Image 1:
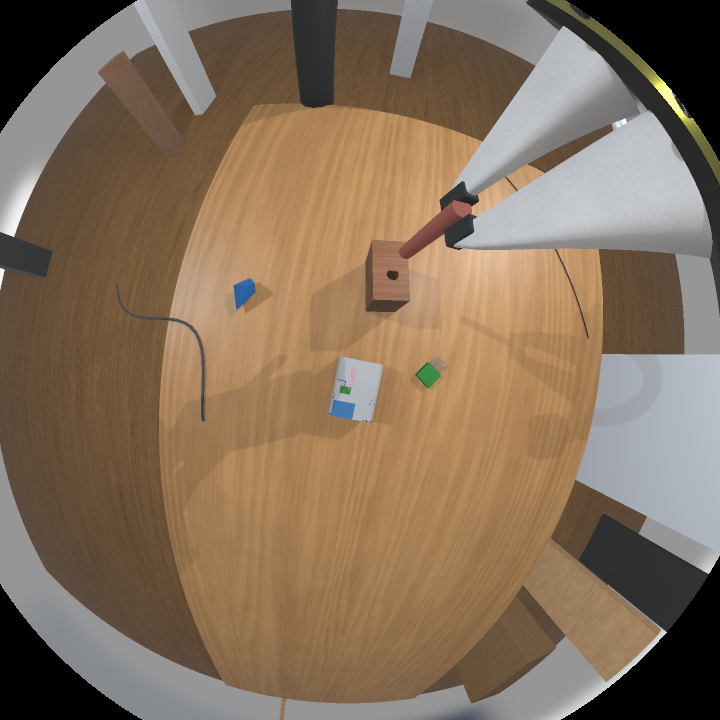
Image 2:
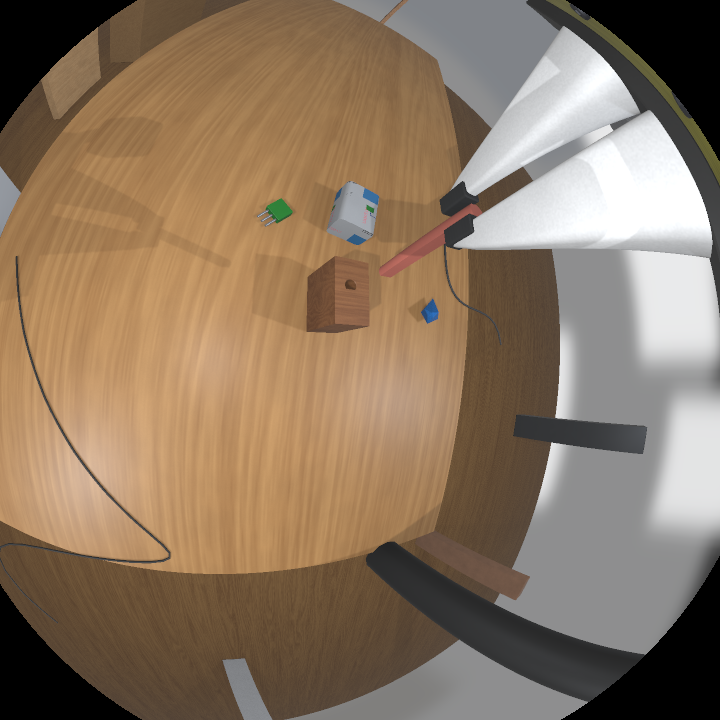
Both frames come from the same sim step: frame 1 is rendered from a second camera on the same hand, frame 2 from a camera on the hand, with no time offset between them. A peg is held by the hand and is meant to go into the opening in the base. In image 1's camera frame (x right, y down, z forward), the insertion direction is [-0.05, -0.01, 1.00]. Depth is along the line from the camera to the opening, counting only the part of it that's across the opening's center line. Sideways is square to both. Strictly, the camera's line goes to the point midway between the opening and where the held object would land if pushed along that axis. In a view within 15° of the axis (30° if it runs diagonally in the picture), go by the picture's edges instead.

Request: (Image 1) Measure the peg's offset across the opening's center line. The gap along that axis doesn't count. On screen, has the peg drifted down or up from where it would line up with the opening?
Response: Up

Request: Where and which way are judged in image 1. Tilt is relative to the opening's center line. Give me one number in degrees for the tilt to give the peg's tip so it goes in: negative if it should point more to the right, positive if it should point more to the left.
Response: -4°

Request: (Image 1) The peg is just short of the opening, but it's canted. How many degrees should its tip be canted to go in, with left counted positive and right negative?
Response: -4°

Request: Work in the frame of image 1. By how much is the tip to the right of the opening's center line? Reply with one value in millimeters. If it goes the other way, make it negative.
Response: 0

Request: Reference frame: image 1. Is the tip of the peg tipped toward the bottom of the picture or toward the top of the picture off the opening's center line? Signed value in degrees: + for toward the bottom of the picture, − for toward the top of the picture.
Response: -6
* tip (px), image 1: (405, 252)
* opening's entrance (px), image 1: (392, 274)
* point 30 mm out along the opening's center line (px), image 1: (403, 258)
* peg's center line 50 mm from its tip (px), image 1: (446, 219)
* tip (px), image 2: (385, 272)
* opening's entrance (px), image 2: (350, 285)
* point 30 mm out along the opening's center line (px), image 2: (379, 272)
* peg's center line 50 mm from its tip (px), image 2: (454, 226)
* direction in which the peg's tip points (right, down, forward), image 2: [-0.44, 0.12, 0.89]
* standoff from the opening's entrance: 35 mm
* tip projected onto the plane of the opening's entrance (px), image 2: (350, 288)
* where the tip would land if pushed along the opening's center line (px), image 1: (392, 271)
